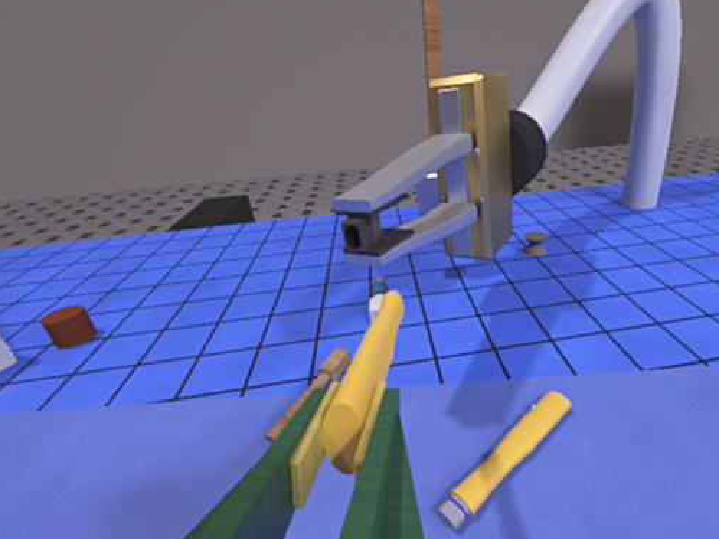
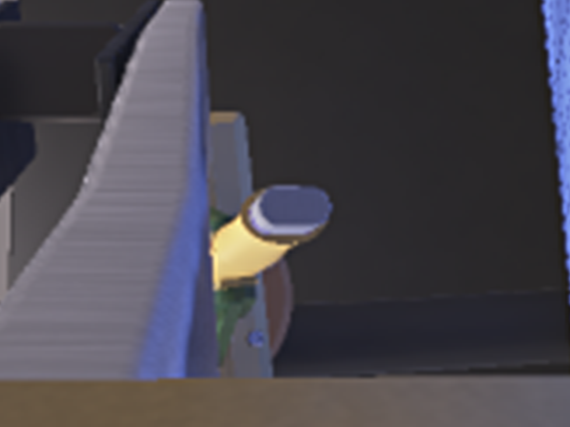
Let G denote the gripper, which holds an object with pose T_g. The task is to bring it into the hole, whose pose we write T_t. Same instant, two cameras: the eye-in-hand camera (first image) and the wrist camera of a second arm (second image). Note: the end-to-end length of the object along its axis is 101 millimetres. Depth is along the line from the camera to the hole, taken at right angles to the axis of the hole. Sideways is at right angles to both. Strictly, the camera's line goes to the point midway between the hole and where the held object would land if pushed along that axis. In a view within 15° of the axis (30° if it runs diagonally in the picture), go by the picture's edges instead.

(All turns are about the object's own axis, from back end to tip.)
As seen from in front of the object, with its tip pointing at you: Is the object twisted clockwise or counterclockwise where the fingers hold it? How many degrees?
clockwise, 5.5°
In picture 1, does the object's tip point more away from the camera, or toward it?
away
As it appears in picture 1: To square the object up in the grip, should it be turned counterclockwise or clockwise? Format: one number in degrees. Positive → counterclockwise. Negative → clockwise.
-5.5
